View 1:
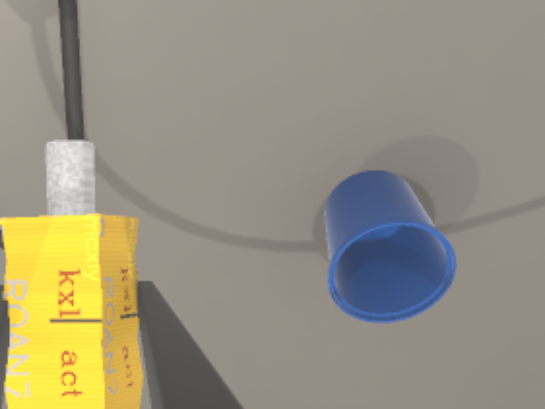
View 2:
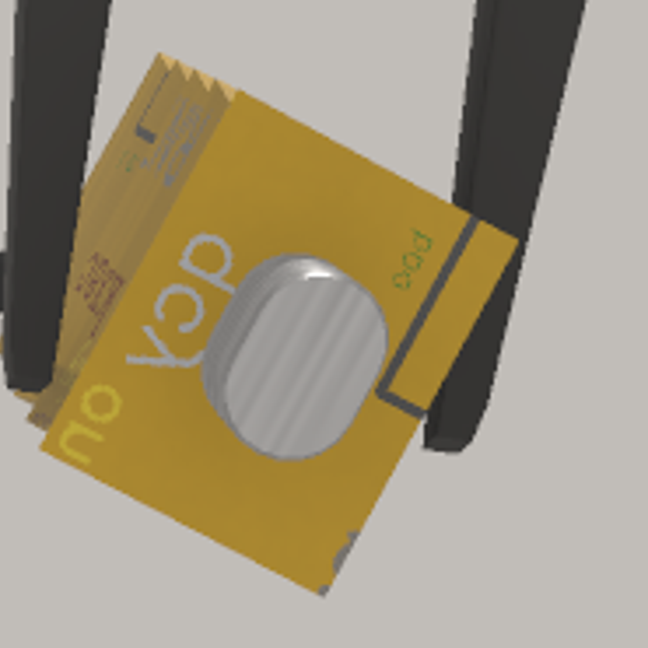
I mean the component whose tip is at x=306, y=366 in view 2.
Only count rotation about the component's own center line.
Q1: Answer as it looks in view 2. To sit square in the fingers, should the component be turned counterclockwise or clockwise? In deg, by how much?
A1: counterclockwise, 19 deg
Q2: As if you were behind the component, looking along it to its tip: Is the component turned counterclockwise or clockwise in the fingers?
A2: counterclockwise
